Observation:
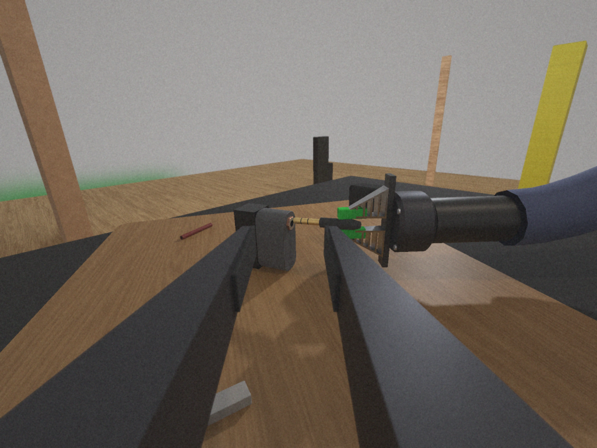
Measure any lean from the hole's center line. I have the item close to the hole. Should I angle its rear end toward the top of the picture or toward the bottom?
Bottom

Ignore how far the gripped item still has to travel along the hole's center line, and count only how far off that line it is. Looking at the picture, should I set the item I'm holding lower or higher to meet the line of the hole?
lower

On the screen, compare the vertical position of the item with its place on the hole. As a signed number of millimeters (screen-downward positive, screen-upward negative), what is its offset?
-3.3 mm

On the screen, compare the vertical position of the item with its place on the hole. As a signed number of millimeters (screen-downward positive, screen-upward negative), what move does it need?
+3.3 mm
